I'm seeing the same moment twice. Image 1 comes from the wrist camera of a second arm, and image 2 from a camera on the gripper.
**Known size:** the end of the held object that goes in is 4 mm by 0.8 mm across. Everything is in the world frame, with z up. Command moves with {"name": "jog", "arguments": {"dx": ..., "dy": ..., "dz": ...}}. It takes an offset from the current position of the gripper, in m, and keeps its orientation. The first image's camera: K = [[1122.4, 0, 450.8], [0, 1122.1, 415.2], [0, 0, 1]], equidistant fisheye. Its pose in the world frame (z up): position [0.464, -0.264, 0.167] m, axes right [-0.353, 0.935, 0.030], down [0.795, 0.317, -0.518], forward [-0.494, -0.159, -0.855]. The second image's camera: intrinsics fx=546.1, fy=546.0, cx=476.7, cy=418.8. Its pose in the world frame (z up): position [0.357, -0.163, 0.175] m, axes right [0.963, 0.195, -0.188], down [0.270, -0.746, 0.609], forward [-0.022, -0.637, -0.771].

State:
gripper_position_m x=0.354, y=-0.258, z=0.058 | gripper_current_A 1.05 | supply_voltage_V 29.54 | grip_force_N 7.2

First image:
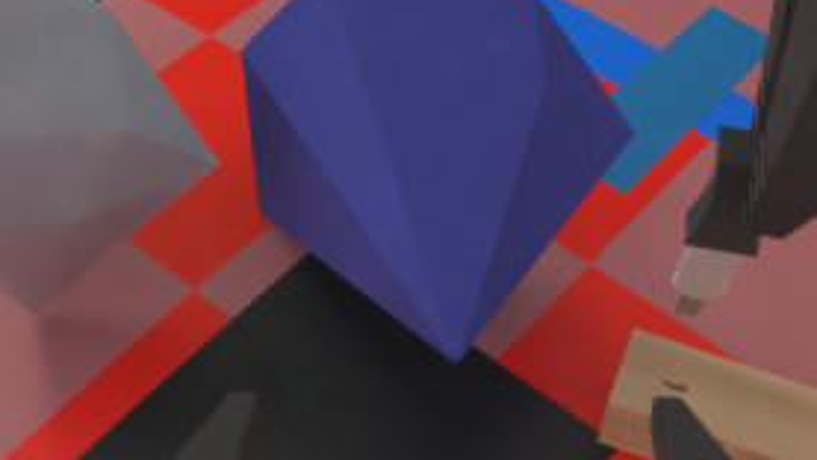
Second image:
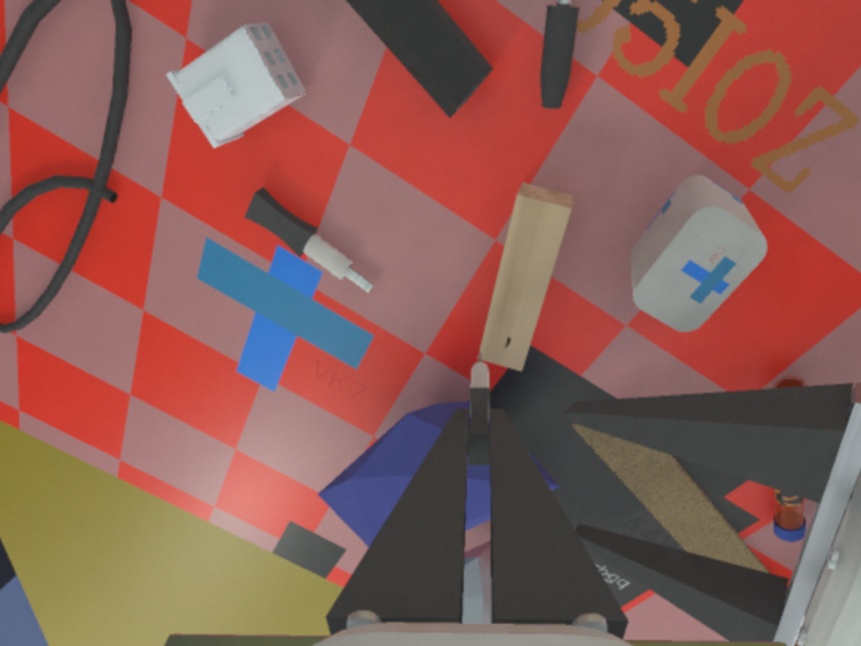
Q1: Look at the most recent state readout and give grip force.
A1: 7.2 N
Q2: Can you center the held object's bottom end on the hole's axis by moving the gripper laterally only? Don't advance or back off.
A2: {"name": "jog", "arguments": {"dx": 0.008, "dy": 0.002, "dz": 0.000}}
